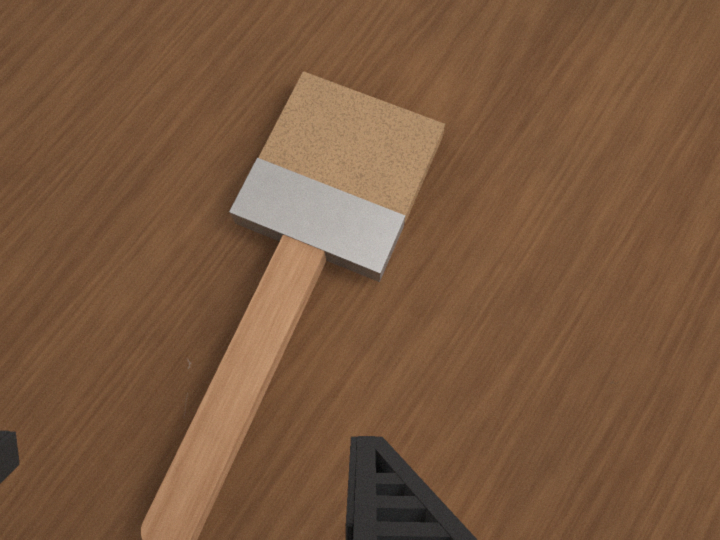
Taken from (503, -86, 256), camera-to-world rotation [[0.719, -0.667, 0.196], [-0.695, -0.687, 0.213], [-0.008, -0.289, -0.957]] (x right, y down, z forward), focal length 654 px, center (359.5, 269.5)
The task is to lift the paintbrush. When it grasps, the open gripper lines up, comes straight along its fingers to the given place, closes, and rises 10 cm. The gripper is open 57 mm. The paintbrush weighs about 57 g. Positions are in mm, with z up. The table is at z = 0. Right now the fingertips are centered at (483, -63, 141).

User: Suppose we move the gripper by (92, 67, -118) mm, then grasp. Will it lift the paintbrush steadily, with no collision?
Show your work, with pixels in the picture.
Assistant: Open fingertips: (264, 161) and (409, 163)
Their height above the table: 22 mm
Way in: clear.
Between the pads: nothing. They close 9 mm short of it.
Answer: No.

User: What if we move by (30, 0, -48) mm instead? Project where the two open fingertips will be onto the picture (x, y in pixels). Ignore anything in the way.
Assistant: (215, 366) and (442, 369)

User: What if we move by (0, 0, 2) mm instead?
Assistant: (12, 447) and (350, 452)

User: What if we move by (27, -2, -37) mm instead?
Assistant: (198, 375) and (443, 378)

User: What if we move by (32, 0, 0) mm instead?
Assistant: (161, 322) and (477, 326)

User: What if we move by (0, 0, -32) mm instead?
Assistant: (93, 451) and (353, 455)

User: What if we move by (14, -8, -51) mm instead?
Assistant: (188, 434) and (418, 438)
